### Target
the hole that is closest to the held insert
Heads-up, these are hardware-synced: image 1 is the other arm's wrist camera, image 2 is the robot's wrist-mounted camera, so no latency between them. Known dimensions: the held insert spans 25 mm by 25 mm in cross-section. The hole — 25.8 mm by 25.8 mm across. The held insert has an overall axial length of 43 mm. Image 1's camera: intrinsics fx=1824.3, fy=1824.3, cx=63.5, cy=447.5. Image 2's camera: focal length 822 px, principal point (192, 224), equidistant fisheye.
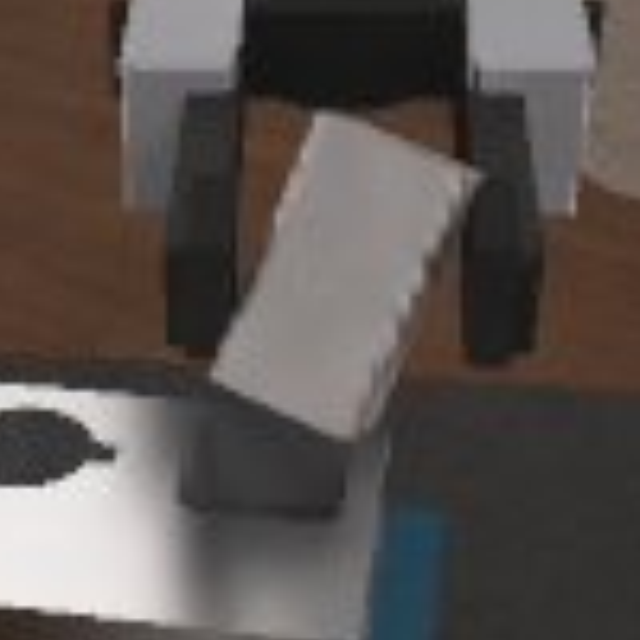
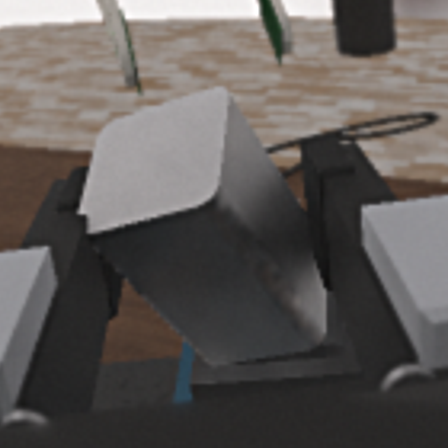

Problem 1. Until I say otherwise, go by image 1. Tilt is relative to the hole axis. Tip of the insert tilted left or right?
Left

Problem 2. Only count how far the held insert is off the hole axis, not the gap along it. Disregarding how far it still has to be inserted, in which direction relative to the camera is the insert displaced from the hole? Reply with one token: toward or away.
away

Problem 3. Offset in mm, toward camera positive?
-5.8 mm

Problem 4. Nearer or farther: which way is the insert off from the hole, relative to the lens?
Farther

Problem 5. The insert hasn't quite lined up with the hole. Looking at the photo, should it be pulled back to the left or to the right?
It should be pulled back to the left.

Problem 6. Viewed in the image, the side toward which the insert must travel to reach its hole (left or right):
Left

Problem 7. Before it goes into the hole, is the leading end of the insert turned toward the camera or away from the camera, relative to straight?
toward

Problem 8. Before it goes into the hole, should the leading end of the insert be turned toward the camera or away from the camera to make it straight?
away
